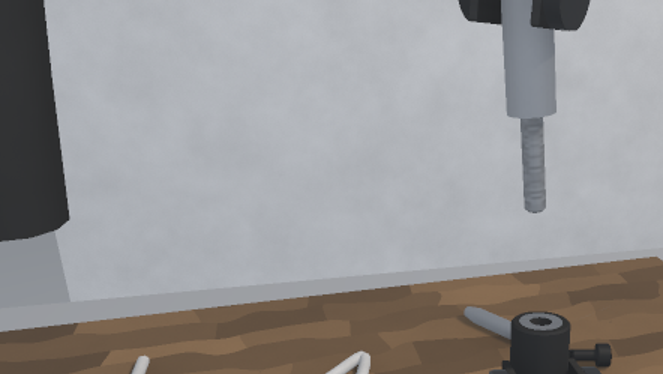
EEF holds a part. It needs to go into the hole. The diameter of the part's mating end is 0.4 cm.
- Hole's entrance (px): (540, 321)
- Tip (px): (535, 210)
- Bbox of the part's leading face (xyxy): [527, 207, 543, 213]
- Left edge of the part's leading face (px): (527, 210)
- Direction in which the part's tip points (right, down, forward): [0.07, 0.92, 0.38]
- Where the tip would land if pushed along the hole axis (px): (531, 317)
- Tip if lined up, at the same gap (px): (545, 213)

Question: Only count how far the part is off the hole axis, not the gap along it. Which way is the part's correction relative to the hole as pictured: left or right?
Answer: Right

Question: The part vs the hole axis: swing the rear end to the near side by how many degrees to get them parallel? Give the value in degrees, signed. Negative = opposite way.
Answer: -6

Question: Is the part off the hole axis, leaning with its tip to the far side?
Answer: Yes

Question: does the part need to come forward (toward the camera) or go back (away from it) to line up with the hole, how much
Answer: forward, 2 mm

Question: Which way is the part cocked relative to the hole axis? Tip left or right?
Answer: Right

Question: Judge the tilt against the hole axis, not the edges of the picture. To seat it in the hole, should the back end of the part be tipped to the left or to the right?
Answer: right
